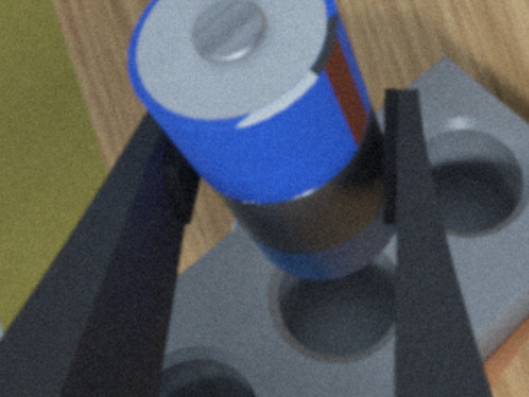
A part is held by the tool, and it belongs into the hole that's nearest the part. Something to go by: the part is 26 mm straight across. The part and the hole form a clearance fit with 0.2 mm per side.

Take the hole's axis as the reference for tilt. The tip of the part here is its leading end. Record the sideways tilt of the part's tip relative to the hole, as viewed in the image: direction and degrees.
Right, 9°
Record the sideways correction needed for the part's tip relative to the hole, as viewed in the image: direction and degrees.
Left, 9°
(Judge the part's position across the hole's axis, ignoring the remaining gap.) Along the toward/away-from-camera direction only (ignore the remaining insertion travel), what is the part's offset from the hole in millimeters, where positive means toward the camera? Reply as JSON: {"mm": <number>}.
{"mm": 1.0}
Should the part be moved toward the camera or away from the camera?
away from the camera
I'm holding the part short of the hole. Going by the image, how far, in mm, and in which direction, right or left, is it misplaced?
0.7 mm, right
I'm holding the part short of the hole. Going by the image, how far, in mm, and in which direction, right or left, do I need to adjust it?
0.7 mm, left
